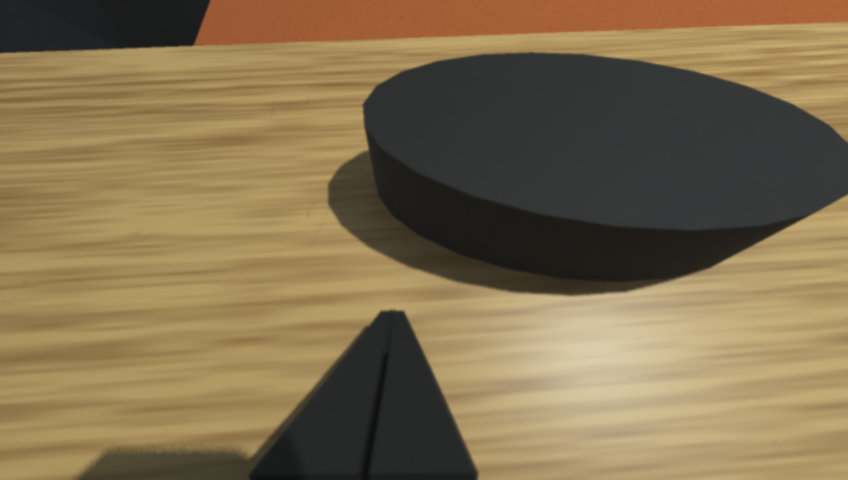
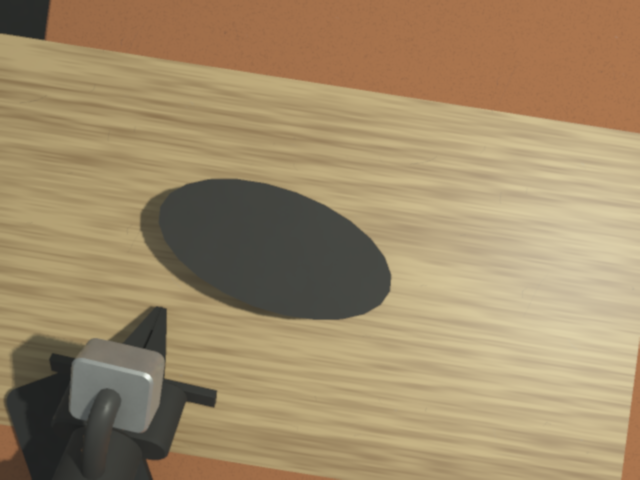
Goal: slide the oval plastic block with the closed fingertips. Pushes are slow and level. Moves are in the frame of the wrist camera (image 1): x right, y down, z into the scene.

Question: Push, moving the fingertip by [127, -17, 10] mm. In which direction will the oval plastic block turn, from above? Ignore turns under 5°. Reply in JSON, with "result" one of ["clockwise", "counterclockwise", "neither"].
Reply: {"result": "neither"}

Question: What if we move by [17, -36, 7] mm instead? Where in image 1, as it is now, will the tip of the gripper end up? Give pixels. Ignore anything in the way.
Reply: [442, 217]

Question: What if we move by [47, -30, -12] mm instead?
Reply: [540, 233]

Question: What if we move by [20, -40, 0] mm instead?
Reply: [450, 205]
